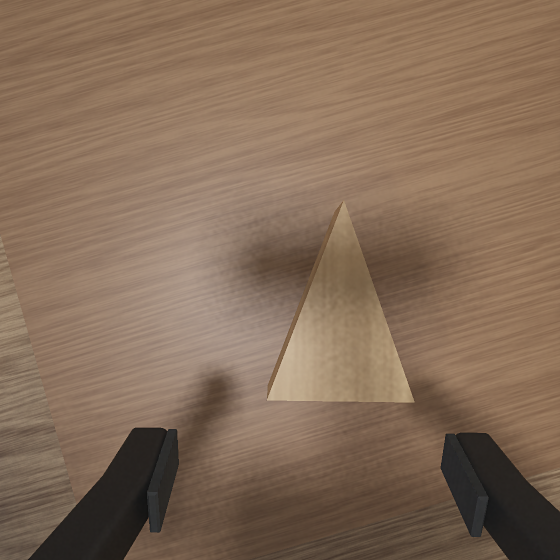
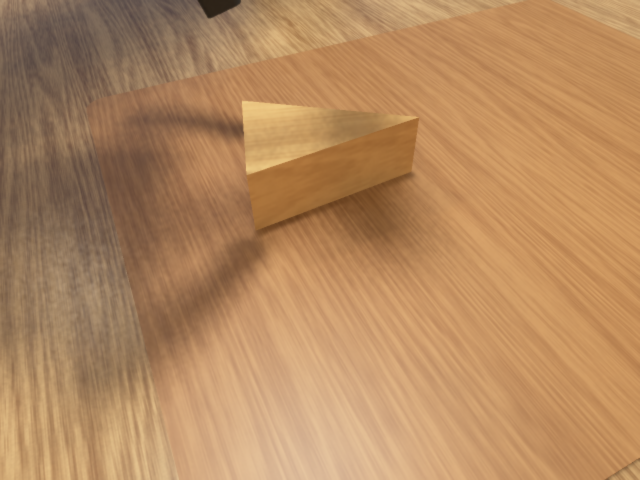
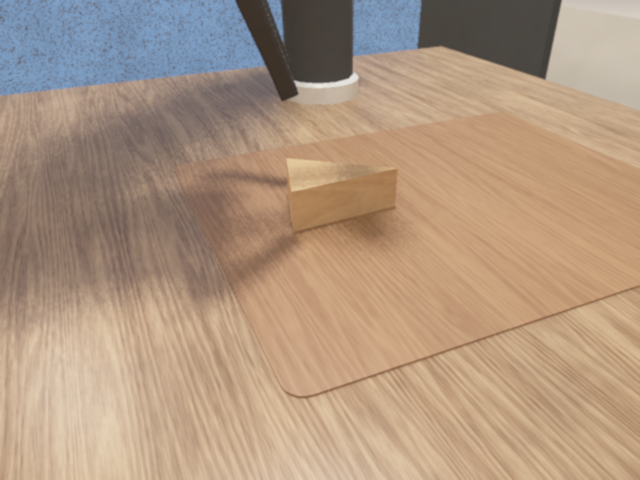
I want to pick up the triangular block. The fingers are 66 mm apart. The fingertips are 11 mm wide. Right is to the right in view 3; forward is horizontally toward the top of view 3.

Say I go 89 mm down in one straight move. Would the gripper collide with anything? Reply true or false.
true
